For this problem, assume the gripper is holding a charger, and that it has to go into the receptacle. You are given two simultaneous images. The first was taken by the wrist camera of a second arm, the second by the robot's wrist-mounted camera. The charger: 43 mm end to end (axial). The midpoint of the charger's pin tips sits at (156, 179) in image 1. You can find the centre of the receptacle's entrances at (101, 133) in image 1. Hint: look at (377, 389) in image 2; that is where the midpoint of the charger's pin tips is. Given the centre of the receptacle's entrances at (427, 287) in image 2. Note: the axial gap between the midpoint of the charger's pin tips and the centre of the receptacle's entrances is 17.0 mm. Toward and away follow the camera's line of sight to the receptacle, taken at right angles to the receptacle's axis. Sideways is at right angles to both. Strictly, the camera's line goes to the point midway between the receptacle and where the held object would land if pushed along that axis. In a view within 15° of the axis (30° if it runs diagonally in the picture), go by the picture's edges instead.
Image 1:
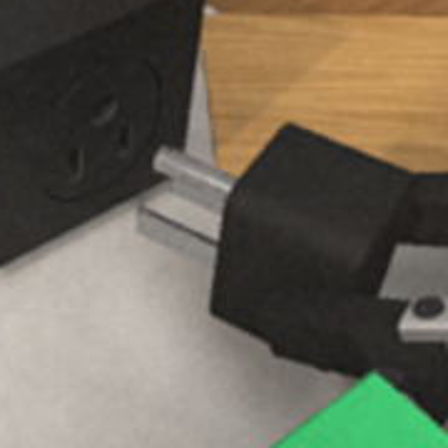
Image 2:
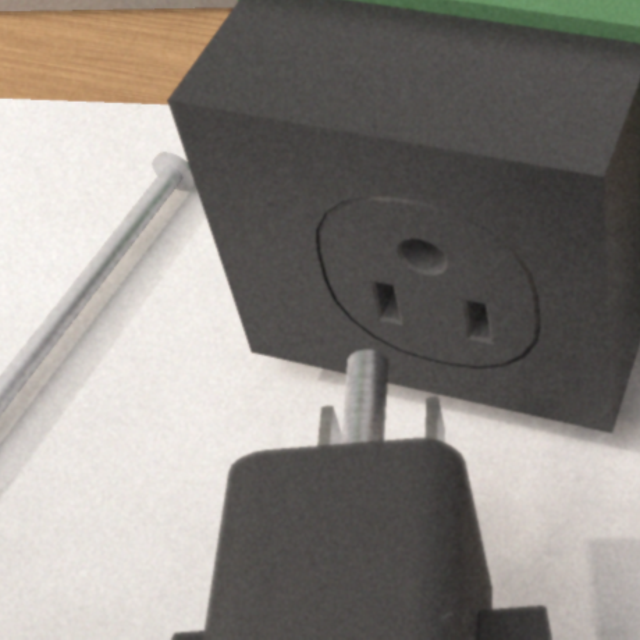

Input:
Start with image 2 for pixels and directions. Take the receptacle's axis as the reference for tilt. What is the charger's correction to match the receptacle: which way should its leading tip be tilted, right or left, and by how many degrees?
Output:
Right, 17 degrees

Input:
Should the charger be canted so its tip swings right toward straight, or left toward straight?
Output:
Right

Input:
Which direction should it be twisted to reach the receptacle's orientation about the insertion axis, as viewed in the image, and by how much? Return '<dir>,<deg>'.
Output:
clockwise,2

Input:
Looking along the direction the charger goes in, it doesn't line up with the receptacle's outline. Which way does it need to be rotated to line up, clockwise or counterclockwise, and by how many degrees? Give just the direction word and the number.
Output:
clockwise 2

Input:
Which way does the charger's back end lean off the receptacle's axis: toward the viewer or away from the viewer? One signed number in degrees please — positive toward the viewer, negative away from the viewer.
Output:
+8

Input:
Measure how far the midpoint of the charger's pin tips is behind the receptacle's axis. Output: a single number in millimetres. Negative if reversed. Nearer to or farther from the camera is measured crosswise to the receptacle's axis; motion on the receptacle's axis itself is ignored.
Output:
-0.7

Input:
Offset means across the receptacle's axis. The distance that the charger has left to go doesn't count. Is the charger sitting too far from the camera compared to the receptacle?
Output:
No

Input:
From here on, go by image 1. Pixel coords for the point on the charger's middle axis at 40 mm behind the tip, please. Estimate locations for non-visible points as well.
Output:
(356, 271)

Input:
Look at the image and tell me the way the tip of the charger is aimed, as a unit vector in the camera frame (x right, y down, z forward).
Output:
[-0.81, -0.42, 0.40]

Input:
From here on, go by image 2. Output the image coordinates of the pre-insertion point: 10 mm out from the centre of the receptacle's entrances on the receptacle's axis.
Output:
(399, 348)

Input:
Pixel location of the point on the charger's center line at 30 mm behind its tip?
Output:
(362, 627)

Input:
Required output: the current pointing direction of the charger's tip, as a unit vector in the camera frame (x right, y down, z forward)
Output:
[-0.03, -0.68, 0.73]

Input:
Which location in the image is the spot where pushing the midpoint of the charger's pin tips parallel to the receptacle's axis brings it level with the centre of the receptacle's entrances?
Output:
(426, 283)

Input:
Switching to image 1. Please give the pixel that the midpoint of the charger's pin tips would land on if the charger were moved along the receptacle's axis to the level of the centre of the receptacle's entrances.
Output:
(101, 130)
